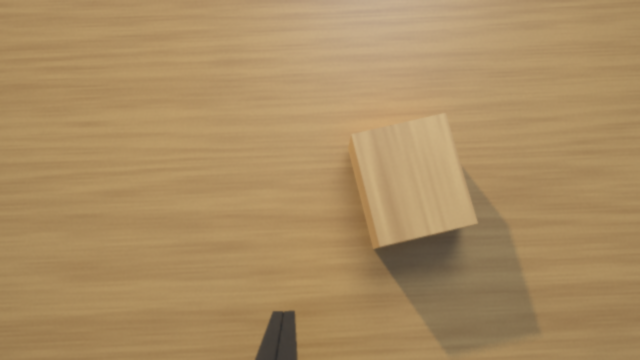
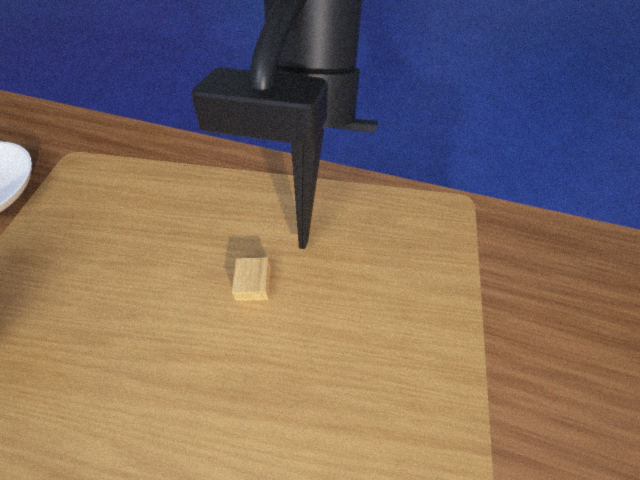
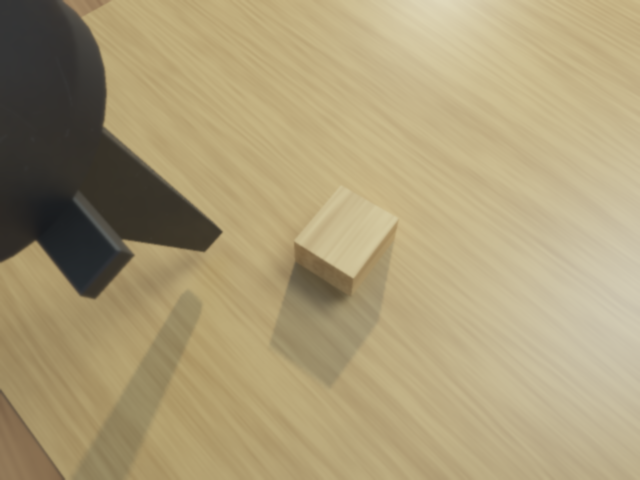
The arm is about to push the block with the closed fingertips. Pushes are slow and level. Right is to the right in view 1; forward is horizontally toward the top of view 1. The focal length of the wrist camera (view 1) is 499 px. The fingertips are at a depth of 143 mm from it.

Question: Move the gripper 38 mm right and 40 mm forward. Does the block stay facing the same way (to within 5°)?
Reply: No

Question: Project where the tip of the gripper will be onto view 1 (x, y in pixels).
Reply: (413, 187)
